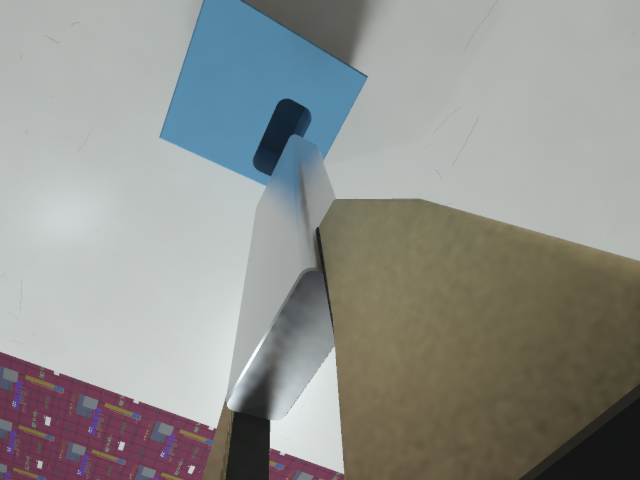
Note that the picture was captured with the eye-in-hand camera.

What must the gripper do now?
It's lined up and straight, so push it straight in.
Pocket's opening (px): (281, 140)
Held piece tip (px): (286, 180)
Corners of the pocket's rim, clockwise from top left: (281, 94), (315, 112), (281, 181), (249, 166)
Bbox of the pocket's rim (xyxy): [249, 94, 315, 181]
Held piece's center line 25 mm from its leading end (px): (287, 207)
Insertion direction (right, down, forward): [-0.10, -0.49, 0.87]
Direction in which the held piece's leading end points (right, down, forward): [-0.10, -0.49, 0.87]
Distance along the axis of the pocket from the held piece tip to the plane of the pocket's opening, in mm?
Unclear from nearly end-on: roughly 50 to 71 mm. A side view would help.
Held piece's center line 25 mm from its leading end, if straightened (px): (287, 207)
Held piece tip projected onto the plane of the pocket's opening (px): (285, 141)
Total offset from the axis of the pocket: 2 mm
